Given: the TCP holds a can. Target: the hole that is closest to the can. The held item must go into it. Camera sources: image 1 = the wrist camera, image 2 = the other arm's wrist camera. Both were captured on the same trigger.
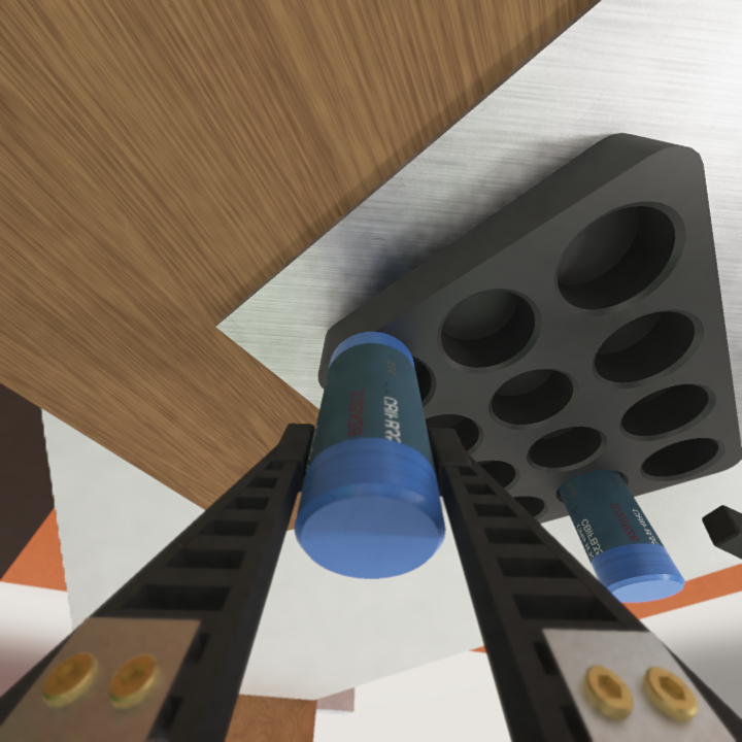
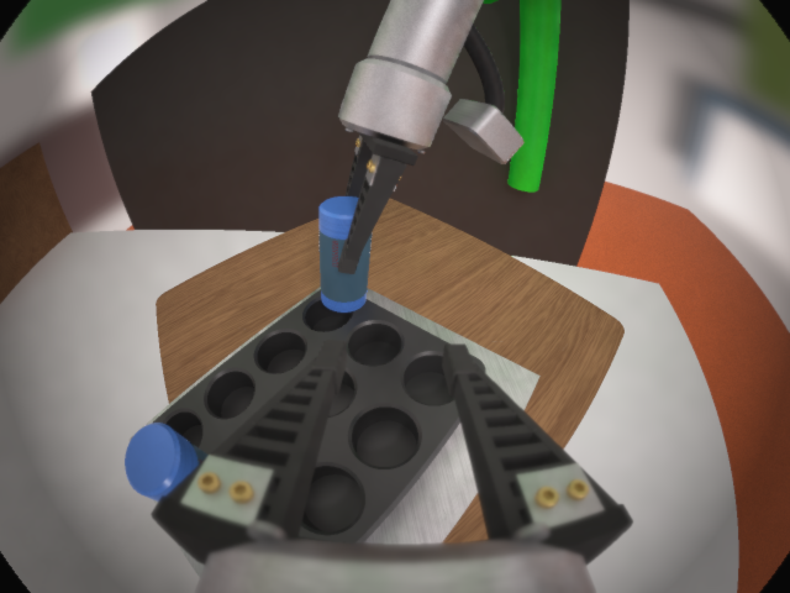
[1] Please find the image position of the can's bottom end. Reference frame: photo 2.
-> (343, 298)
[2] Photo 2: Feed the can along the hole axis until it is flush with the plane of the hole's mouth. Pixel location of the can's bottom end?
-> (344, 301)
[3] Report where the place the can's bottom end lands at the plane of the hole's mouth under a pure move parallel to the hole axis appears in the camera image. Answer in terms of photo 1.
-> (371, 364)
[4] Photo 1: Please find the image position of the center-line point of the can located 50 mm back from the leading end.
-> (371, 446)
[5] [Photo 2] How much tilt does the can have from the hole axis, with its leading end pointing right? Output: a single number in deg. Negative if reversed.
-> -9
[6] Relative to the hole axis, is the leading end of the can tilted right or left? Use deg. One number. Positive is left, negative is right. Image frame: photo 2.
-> 9
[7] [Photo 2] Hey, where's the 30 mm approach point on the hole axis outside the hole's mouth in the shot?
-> (320, 283)
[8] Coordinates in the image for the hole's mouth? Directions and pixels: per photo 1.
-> (391, 388)
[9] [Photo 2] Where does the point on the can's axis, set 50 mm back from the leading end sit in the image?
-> (345, 246)
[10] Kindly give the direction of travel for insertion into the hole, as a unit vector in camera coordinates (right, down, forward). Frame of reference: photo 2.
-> [0.03, 0.74, 0.67]
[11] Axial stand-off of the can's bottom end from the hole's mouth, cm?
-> 0.28 cm
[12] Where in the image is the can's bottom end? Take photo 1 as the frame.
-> (371, 368)
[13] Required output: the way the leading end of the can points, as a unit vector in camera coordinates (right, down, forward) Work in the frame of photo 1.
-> [0.01, -0.52, 0.85]
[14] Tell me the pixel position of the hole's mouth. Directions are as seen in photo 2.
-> (327, 312)
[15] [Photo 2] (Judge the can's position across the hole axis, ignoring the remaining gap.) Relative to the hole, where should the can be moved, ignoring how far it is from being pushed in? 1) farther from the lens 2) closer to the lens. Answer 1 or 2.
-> 2
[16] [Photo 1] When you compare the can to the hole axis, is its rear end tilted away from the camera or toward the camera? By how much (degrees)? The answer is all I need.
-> toward, 9°
